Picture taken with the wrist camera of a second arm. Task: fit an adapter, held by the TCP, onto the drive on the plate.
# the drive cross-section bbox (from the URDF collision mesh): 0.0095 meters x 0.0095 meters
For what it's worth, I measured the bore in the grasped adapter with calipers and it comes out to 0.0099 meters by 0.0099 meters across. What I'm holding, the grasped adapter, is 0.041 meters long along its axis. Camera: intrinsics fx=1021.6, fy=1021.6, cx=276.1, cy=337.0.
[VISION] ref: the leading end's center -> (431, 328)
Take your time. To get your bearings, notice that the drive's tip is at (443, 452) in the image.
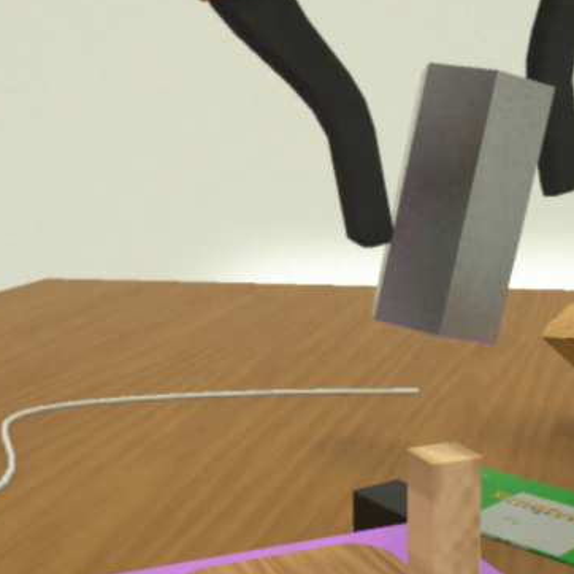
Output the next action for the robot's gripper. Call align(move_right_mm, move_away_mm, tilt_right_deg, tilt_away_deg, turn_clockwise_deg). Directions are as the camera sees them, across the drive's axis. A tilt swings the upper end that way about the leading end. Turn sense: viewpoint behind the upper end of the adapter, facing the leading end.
align(2.1, 1.1, -12, -6, -23)
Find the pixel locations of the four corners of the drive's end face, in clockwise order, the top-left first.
(405, 448), (454, 441), (483, 457), (432, 464)
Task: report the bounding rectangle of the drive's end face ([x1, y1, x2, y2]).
[405, 441, 483, 464]
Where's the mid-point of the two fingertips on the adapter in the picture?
(471, 218)
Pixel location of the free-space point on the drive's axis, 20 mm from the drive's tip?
(444, 337)
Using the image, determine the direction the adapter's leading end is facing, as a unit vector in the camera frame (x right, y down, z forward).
[-0.19, 0.97, 0.13]
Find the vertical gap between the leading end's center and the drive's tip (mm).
21.8
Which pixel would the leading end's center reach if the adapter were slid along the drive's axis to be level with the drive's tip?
(431, 454)
